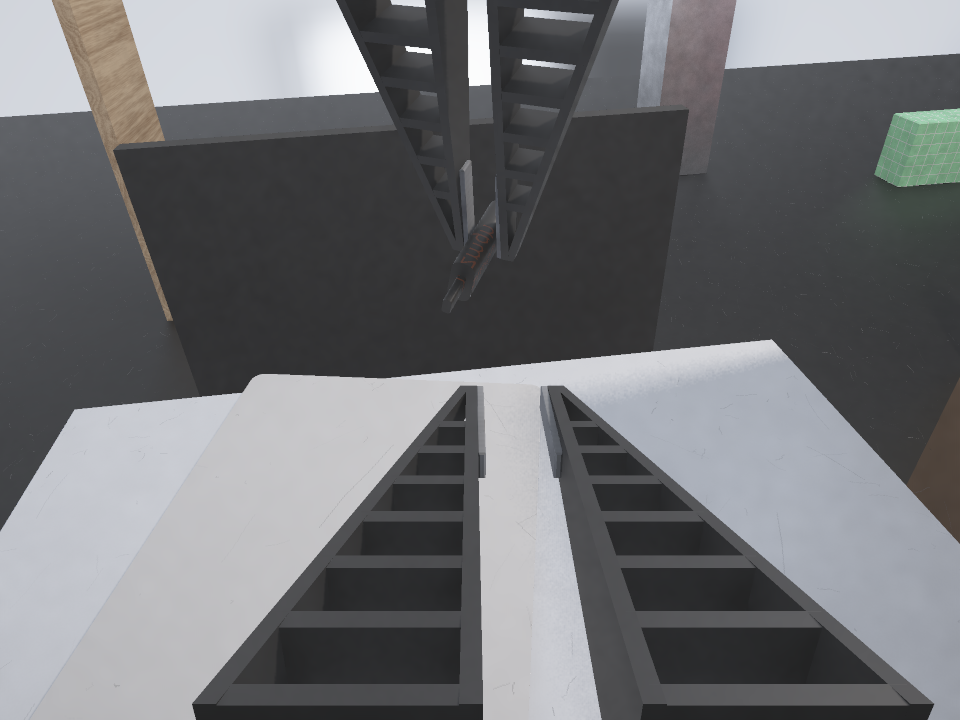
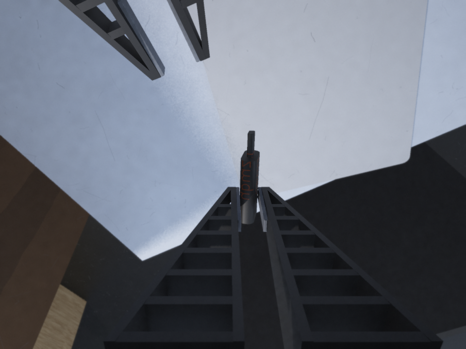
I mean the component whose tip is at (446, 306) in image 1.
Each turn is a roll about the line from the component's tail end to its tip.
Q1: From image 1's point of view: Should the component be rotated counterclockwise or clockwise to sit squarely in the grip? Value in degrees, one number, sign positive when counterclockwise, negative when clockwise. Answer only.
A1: +13
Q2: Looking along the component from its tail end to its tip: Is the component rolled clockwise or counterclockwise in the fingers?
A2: Counterclockwise
